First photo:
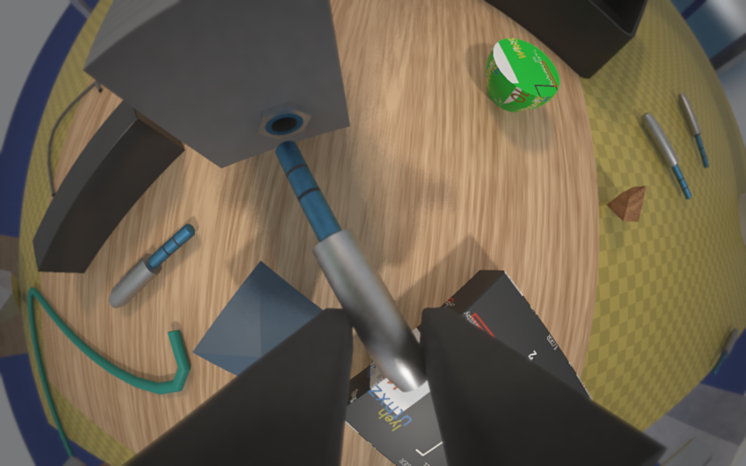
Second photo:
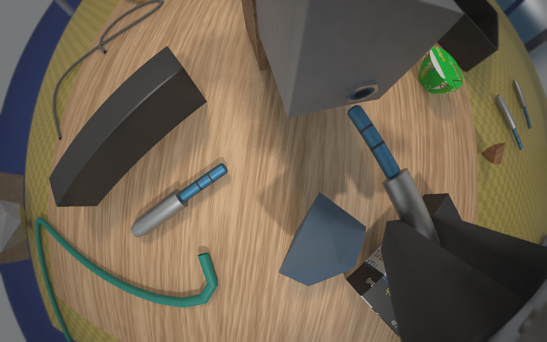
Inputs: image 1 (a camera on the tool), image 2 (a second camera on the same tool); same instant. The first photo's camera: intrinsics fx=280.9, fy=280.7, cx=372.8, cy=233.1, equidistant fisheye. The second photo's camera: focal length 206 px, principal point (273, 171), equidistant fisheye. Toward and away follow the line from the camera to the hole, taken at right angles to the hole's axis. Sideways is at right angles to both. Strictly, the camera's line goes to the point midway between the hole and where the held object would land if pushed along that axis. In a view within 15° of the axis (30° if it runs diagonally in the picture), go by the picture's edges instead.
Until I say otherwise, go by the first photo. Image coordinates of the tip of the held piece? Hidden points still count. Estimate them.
(284, 146)
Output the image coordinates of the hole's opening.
(284, 124)
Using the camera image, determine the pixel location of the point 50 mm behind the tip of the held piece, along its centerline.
(373, 313)
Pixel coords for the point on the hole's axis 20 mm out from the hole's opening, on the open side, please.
(298, 196)
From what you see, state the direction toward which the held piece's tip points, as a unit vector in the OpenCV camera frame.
[-0.49, -0.86, 0.16]
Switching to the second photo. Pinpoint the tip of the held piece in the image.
(352, 108)
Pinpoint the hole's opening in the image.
(362, 93)
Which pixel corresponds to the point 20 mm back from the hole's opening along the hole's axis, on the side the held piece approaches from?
(382, 146)
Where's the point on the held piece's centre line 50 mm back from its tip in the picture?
(416, 220)
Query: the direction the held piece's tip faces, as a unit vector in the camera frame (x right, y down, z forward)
[-0.49, -0.86, 0.16]
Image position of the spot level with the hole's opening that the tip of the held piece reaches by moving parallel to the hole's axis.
(350, 102)
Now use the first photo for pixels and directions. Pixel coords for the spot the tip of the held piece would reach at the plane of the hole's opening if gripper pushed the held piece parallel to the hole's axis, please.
(283, 139)
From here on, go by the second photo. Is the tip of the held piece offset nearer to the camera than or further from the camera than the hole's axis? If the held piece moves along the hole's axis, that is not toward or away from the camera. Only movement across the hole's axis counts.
Further
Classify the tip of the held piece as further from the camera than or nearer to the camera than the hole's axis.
Further
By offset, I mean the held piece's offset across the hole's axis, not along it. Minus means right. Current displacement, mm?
5.6 mm
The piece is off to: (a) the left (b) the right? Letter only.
a
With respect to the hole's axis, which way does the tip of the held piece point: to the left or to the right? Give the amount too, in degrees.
Left, 14°
